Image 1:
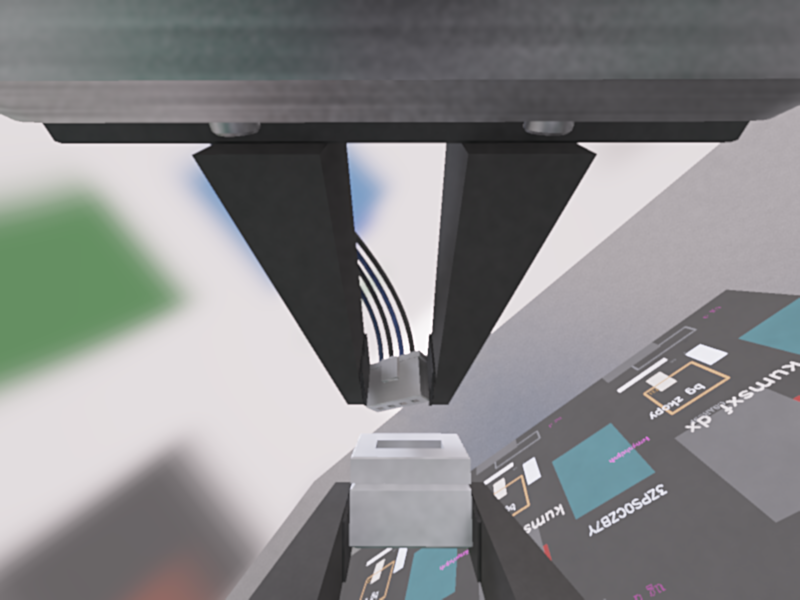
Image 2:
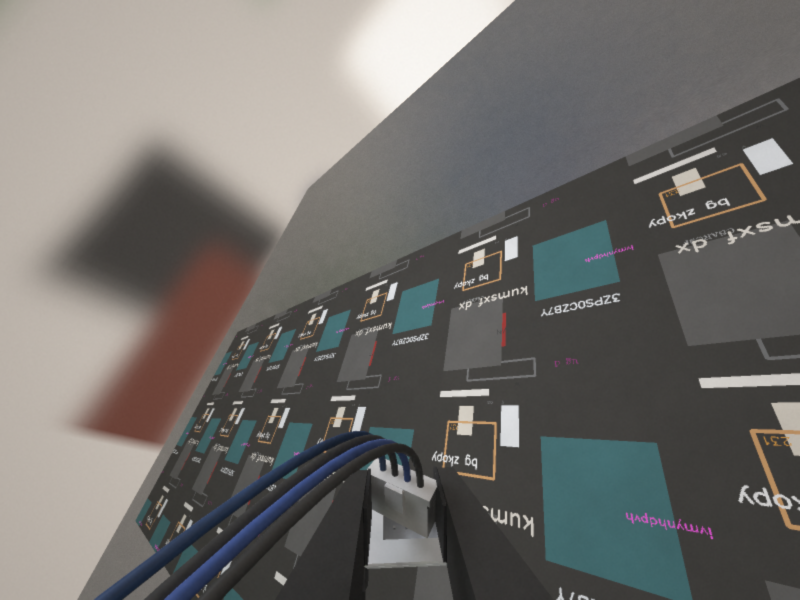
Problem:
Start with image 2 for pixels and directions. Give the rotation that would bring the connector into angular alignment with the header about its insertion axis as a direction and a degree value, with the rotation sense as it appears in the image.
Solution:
anticlockwise 31 deg
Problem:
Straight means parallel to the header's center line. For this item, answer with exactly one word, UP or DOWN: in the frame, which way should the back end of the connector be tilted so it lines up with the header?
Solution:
DOWN
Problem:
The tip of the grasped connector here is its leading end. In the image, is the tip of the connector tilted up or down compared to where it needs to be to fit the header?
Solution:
down
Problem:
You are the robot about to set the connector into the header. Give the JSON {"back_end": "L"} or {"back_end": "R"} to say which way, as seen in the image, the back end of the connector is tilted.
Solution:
{"back_end": "L"}
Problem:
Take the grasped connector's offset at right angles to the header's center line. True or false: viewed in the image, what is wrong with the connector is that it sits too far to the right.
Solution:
False
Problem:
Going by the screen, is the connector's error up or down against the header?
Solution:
The error is up on the screen.
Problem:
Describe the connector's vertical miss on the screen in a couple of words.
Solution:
Too far up
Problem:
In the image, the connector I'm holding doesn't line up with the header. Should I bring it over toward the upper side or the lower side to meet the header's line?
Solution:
lower
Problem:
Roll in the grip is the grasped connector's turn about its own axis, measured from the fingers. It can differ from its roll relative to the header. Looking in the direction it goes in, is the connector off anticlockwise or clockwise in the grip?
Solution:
clockwise
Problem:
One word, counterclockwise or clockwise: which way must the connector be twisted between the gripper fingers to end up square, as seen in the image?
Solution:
counterclockwise
